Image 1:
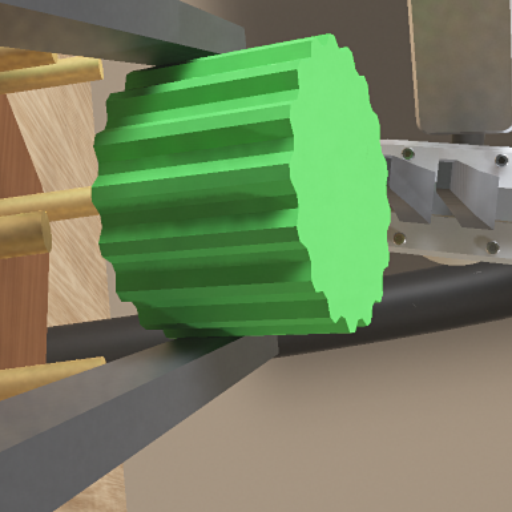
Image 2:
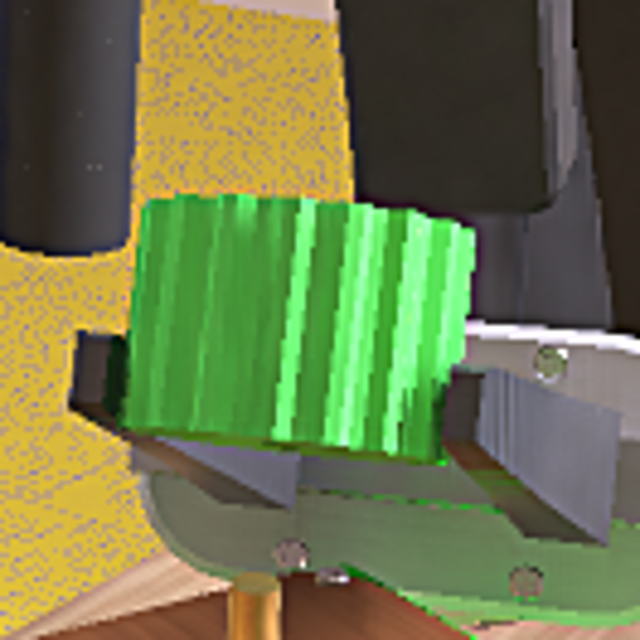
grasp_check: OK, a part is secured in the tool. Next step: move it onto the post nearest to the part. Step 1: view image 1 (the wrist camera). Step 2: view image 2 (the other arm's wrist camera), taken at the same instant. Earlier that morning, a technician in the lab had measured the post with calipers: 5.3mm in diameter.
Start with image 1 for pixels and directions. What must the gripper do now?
Swing the part's back end 25 degrees away from the camera, pivoting on its leading end. Shift the part 1.5 mm down in the image. Then slide it straight on.
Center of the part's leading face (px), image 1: [167, 202]
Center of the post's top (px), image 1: [46, 231]
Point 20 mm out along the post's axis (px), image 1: [205, 209]
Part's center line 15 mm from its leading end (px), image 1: [279, 190]
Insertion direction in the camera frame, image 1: [-0.99, 0.14, 0.06]
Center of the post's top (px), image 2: [255, 583]
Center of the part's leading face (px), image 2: [280, 446]
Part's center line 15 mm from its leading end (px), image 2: [297, 300]
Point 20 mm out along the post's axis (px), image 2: [267, 404]
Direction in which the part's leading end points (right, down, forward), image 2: [-0.12, 0.99, -0.03]
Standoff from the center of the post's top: 15.6 mm
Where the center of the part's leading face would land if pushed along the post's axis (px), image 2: [270, 583]
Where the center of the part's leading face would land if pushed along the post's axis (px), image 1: [44, 219]

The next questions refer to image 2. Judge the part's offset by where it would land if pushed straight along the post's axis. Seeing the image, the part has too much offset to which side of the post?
The right

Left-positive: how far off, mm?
-1.5 mm

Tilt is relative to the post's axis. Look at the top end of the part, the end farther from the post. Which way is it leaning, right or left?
Right
